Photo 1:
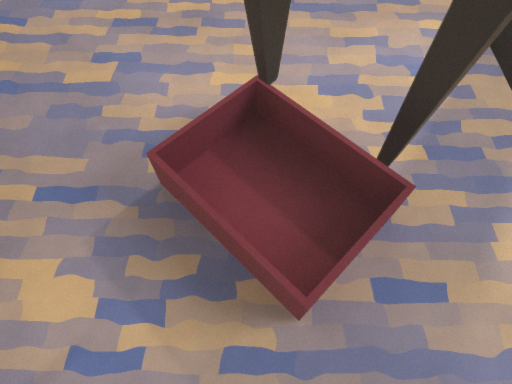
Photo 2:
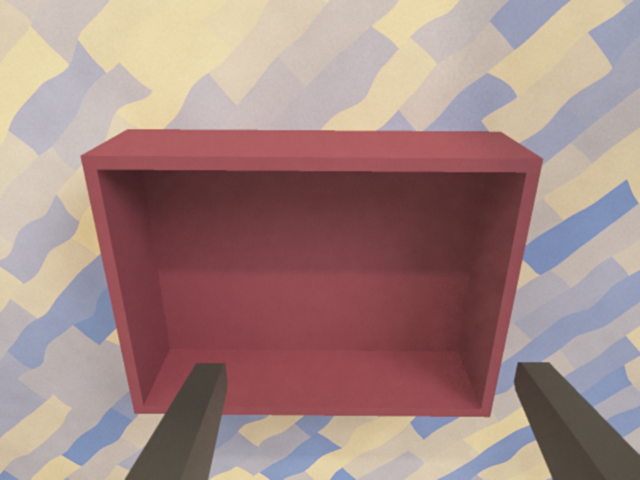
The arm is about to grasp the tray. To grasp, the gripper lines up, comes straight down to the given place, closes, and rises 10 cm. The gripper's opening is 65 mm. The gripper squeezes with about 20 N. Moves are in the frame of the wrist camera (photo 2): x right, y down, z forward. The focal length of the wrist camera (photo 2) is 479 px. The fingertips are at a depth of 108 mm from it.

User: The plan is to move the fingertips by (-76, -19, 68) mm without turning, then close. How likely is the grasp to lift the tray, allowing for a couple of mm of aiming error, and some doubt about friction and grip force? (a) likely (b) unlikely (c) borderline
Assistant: a

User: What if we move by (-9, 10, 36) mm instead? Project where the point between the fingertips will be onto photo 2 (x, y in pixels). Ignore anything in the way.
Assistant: (327, 373)

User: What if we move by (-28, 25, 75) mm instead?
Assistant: (277, 383)

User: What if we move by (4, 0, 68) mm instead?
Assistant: (361, 320)

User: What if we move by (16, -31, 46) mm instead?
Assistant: (405, 234)

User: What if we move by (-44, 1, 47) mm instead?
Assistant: (220, 334)

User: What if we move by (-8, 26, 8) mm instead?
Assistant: (335, 468)
